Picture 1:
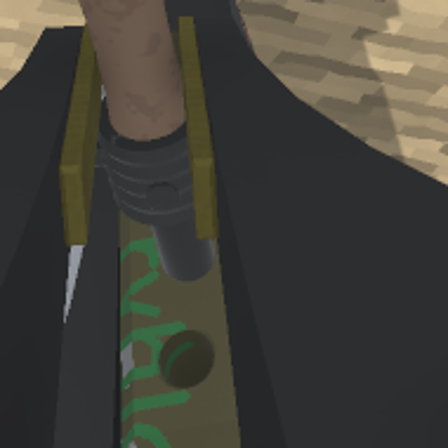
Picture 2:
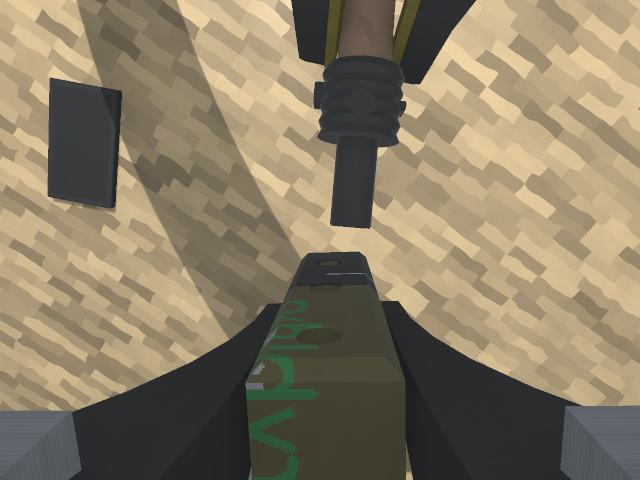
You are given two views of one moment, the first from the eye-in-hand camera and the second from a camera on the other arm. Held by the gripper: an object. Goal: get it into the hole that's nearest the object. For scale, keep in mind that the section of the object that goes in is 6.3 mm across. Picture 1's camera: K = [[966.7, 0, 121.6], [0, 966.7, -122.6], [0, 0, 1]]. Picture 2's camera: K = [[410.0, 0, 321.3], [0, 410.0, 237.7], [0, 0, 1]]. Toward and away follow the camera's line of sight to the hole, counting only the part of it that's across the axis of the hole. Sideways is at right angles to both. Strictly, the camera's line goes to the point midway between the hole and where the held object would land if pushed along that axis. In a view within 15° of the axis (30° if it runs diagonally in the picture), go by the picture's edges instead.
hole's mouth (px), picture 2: [318, 334]
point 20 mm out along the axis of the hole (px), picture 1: [135, 270]
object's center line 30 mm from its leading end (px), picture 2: [367, 28]
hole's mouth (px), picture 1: [185, 356]
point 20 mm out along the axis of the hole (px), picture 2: [313, 204]
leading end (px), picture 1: [188, 259]
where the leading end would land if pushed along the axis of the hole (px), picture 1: [224, 329]
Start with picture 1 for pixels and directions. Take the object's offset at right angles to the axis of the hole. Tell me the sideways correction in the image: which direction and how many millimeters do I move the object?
Left, 5.8 mm
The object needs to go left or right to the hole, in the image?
Left
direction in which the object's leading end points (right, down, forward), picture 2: [-0.08, 1.00, 0.05]
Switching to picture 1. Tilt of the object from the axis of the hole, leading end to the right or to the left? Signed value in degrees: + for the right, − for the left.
-8
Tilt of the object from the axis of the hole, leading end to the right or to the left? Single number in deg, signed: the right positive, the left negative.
-8
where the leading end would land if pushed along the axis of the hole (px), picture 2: [352, 327]
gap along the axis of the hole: 16.2 mm
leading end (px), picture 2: [350, 227]
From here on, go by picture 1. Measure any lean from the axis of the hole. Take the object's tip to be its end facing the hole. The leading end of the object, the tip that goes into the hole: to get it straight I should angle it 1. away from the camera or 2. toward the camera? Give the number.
1
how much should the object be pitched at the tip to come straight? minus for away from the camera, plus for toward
-3°
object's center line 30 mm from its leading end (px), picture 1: [138, 63]
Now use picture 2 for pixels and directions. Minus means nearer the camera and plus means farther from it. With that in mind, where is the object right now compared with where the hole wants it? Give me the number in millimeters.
+2.4 mm
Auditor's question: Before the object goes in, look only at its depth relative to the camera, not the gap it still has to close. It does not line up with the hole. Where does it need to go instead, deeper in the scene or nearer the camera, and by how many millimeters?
Nearer the camera, 2.4 mm
